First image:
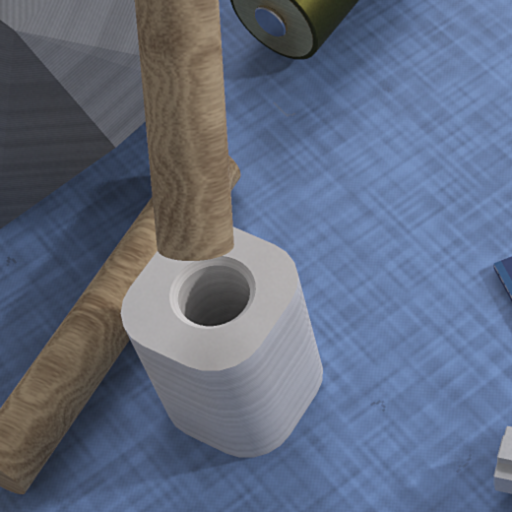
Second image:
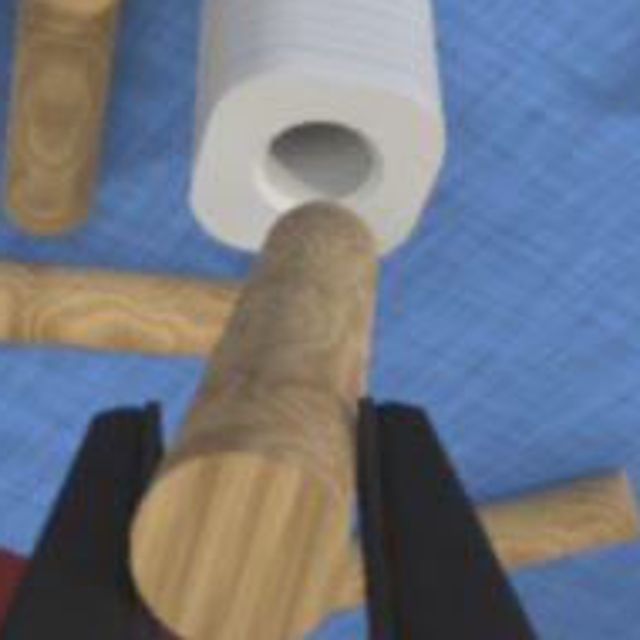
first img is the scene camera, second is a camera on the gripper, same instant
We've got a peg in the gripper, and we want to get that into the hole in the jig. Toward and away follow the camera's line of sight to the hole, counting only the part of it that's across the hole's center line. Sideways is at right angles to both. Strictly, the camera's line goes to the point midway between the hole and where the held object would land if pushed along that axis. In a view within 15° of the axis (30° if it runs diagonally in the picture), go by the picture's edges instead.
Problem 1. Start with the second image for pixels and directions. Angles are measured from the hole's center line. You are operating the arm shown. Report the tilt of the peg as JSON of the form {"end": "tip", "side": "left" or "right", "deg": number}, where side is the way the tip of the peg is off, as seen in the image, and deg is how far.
{"end": "tip", "side": "right", "deg": 4}
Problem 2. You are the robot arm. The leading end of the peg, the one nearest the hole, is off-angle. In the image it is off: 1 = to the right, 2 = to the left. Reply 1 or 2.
1
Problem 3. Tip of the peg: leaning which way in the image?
Right
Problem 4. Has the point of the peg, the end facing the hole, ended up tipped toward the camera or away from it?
Away from it
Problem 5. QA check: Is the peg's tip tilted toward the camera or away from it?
The tip is tilted 34° away from the camera.
